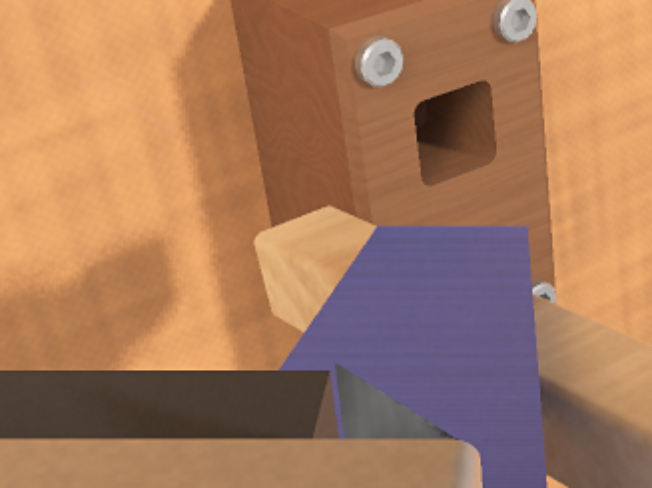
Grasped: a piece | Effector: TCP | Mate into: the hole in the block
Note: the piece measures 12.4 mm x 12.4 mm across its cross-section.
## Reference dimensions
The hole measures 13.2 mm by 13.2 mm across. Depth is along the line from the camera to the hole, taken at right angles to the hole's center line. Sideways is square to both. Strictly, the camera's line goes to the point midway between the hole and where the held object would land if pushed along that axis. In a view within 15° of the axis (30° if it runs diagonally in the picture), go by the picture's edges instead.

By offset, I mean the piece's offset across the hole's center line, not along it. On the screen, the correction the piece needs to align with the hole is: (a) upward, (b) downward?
(a) upward
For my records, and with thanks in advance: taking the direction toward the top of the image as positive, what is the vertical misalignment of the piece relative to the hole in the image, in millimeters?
-26.0 mm
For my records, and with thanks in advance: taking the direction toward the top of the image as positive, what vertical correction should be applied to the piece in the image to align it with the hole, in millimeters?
+26.0 mm
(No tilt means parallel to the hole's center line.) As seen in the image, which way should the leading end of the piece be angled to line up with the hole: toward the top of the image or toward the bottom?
top
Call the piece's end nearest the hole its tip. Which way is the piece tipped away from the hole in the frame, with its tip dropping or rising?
dropping
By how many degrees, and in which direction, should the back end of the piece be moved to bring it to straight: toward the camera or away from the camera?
5°, away from the camera
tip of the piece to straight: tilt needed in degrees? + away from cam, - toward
-5°
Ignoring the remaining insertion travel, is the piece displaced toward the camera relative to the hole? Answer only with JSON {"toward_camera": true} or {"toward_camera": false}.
{"toward_camera": true}
